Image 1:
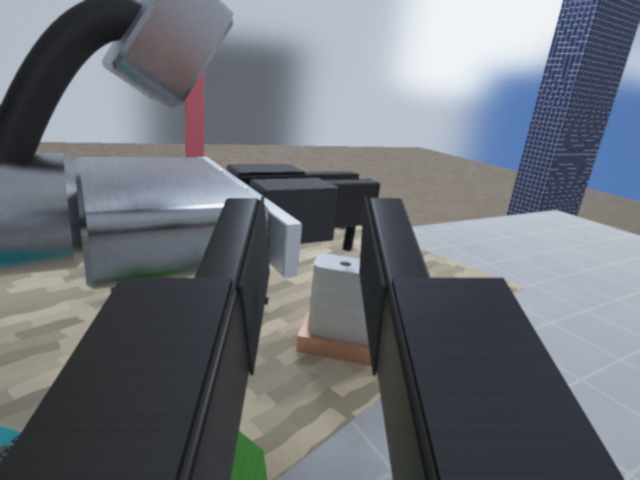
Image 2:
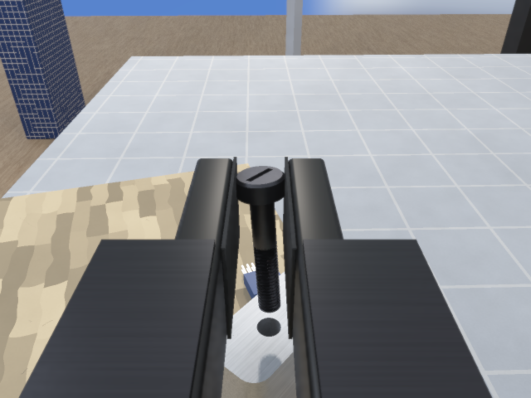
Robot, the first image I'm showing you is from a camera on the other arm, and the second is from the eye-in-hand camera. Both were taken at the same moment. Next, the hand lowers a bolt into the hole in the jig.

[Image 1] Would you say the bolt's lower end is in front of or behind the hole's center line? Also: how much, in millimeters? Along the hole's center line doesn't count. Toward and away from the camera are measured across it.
0.3 mm in front
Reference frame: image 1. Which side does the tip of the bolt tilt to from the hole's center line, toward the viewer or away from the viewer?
Toward
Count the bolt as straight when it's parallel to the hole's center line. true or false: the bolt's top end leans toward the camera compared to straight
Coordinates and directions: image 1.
false
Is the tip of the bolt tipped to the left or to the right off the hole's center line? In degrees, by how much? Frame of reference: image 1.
2° left
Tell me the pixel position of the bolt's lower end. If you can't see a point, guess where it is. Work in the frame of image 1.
(347, 249)
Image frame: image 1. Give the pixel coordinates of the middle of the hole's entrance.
(345, 263)
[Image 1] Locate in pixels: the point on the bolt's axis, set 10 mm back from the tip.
(350, 232)
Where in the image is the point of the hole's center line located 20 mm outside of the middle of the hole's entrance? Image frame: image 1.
(349, 229)
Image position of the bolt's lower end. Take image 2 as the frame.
(269, 305)
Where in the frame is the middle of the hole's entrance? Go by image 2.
(268, 326)
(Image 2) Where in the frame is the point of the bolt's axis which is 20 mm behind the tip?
(264, 241)
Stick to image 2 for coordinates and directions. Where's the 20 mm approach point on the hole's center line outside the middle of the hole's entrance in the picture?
(269, 272)
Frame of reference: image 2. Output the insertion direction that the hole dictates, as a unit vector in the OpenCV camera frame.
[0.00, 0.84, 0.54]
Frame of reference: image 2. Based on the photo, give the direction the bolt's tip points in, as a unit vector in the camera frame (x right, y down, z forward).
[0.06, 0.89, 0.45]
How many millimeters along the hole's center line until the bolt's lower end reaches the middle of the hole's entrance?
8.4 mm
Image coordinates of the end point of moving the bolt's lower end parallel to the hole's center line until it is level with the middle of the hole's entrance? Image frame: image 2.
(269, 327)
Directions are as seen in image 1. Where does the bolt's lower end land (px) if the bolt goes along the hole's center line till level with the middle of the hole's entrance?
(345, 264)
